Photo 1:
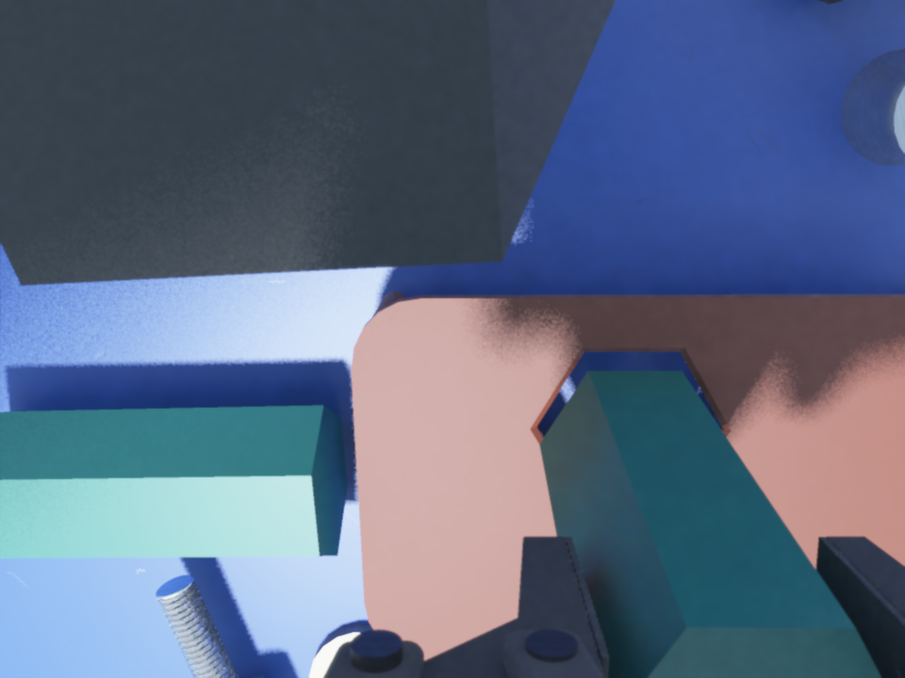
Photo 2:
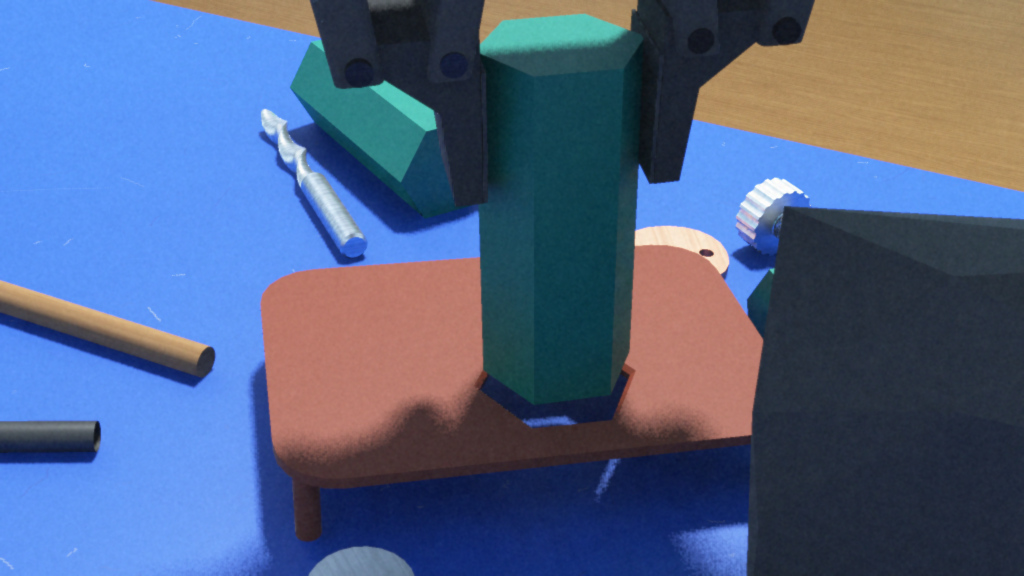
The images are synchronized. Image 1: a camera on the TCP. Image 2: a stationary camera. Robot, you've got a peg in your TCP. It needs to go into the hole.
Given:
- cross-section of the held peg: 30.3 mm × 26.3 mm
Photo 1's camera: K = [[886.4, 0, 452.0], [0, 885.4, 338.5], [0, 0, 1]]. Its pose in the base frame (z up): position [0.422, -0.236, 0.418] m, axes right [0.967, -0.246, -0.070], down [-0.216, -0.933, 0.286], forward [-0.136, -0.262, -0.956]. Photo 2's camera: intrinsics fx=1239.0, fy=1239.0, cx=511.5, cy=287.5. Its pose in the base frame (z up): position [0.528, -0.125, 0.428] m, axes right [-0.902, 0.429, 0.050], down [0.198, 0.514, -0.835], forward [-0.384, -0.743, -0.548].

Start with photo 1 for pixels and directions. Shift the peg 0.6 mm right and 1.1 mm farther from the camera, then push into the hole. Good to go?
No. That move goes the wrong way. Tilt the peg's back end 2.6 degrees left and 2.4 degrees closer to the camera, pivoting on its tip. Move the peg 0.6 mm right and 1.1 mm closer to the camera. Then push it straight in.
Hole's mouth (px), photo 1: (629, 430)
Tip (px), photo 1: (630, 444)
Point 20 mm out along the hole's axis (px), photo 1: (645, 481)
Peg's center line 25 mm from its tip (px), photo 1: (661, 519)
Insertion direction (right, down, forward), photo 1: [0.07, -0.29, 0.96]
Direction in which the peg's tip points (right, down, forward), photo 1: [0.01, -0.31, 0.95]
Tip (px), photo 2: (557, 360)
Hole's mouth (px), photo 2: (556, 377)
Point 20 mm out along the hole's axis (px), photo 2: (563, 295)
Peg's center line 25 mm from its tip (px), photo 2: (558, 254)
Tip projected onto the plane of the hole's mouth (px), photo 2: (555, 374)
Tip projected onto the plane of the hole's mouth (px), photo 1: (627, 436)
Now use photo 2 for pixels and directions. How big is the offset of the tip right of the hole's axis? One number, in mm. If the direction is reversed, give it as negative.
-0.1
